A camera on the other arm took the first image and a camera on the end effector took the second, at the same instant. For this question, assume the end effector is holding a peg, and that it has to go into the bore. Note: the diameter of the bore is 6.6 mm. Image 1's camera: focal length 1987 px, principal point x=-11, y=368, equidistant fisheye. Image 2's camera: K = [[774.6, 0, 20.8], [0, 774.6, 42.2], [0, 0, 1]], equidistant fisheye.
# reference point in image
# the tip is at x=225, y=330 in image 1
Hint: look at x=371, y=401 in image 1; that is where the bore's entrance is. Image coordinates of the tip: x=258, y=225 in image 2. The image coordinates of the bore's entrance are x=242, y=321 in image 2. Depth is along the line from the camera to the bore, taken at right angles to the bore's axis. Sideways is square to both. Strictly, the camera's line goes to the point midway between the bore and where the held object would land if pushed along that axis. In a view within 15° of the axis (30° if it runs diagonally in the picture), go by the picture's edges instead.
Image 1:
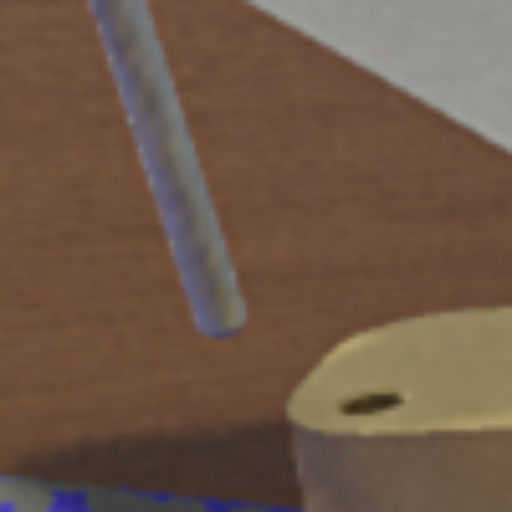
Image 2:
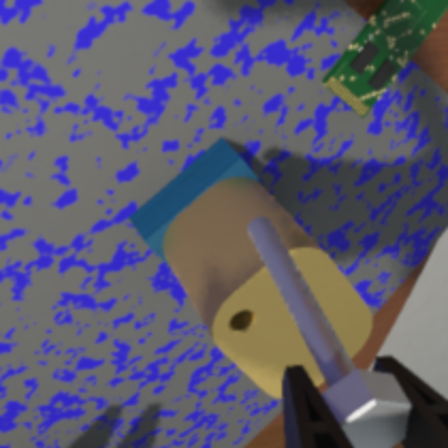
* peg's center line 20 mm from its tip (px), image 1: x=173, y=171
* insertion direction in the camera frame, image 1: [0.22, 0.93, 0.28]
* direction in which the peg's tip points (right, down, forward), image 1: [0.33, 0.89, 0.33]
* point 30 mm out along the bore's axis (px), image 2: x=290, y=394
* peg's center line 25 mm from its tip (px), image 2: x=291, y=283
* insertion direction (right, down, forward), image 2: [-0.14, -0.26, 0.95]
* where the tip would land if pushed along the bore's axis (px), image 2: x=254, y=220
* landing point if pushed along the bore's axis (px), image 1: x=229, y=350
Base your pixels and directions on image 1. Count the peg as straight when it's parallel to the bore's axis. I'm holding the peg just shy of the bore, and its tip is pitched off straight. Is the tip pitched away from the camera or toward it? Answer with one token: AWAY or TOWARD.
AWAY
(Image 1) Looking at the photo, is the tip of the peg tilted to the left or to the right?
To the right.
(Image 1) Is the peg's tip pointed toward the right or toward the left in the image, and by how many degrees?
Toward the right, 6.0°
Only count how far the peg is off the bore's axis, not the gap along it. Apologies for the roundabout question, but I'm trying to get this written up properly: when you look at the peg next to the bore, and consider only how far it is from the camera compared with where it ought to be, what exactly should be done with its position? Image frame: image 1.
Move it closer to the camera
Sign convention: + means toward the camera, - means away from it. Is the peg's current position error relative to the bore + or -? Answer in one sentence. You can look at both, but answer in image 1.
The error is -.
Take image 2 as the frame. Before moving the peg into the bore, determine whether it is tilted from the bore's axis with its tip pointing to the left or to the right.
right
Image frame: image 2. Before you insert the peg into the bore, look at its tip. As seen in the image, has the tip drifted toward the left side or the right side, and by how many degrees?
The right side, 6.5 degrees
